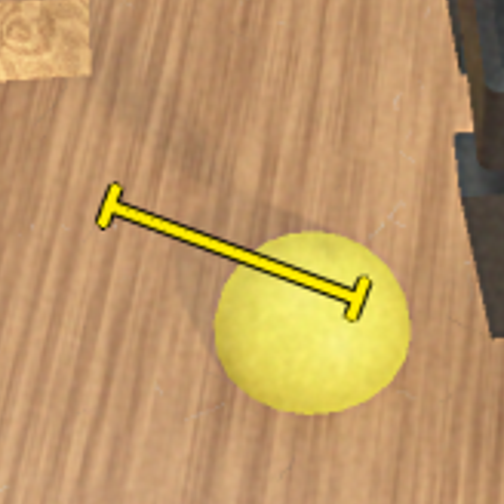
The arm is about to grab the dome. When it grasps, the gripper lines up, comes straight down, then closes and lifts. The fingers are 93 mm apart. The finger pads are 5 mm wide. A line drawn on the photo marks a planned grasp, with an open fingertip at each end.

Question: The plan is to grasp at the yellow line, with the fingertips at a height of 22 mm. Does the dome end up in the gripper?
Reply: No.
